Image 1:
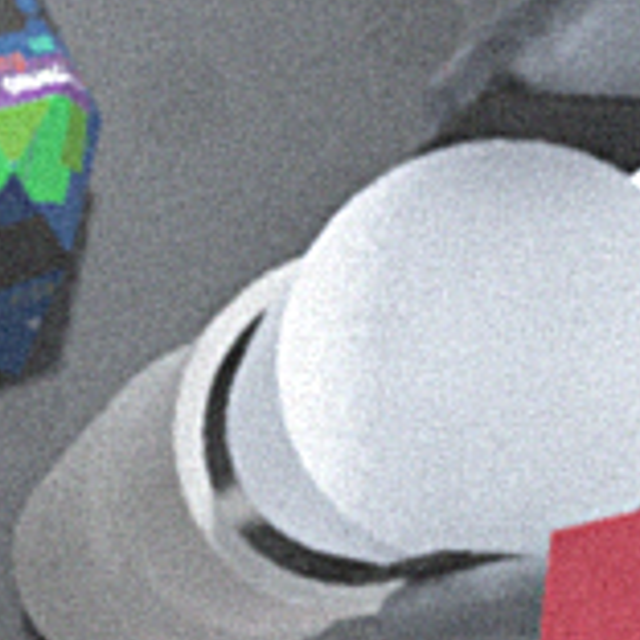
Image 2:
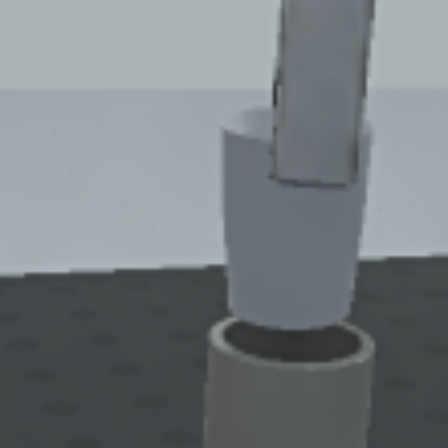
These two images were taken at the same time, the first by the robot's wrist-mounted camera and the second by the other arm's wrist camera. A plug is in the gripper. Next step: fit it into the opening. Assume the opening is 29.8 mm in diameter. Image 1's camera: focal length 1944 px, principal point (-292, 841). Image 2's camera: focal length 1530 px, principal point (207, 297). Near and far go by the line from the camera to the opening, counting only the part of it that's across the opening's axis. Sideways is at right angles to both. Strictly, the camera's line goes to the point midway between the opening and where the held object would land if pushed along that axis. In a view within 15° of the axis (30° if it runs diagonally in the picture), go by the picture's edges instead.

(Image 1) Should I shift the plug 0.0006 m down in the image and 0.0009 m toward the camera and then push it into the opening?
No. That move goes the wrong way. Swing the plug's rear end 3° away from the camera, pivoting on its leading end. Shift the plug 0.0006 m down in the image and 0.0009 m away from the camera. Then slide it straight in.
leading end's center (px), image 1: (366, 419)
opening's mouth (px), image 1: (358, 430)
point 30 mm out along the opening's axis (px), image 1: (458, 376)
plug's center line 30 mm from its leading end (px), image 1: (457, 373)
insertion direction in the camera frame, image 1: [0.06, -0.06, 1.00]
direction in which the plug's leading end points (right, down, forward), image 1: [0.10, -0.10, 0.99]
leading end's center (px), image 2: (289, 307)
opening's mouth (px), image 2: (292, 338)
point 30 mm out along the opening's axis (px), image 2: (303, 200)
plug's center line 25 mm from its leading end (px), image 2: (294, 192)
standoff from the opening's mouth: 0.0067 m
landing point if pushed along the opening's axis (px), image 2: (287, 337)
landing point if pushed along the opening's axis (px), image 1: (346, 429)
